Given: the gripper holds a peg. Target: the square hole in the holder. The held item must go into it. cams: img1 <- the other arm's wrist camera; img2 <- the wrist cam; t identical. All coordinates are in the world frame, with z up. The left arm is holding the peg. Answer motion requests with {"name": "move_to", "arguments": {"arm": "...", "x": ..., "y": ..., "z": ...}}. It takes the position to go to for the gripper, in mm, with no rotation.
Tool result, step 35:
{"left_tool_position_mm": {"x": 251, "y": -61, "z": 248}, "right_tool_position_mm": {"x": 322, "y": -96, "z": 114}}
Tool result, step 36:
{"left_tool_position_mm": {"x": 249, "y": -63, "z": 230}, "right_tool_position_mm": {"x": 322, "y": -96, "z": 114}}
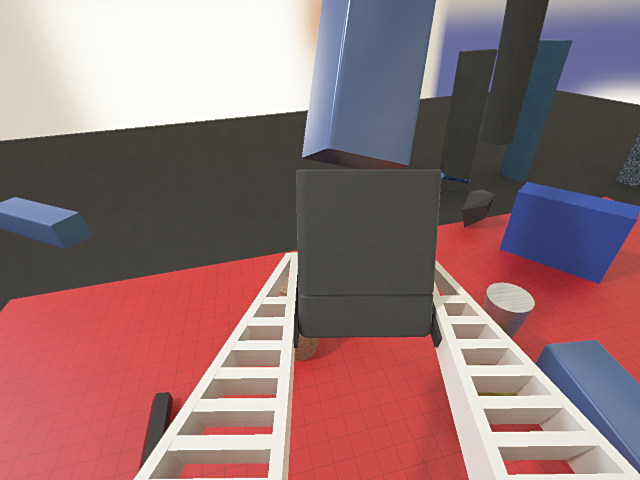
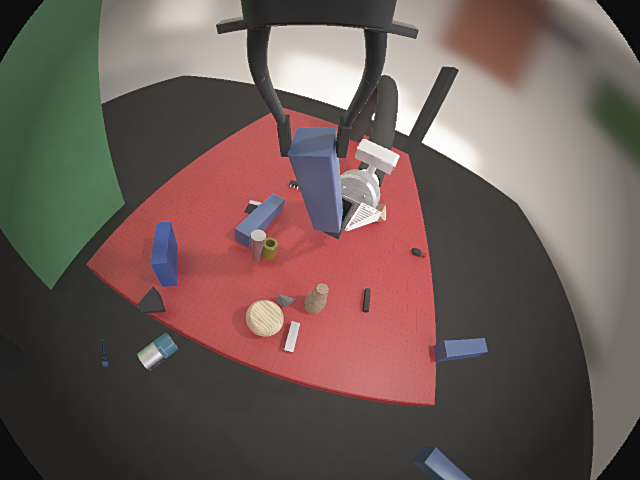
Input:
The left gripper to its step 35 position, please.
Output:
{"name": "move_to", "arguments": {"arm": "left", "x": 251, "y": -61, "z": 248}}
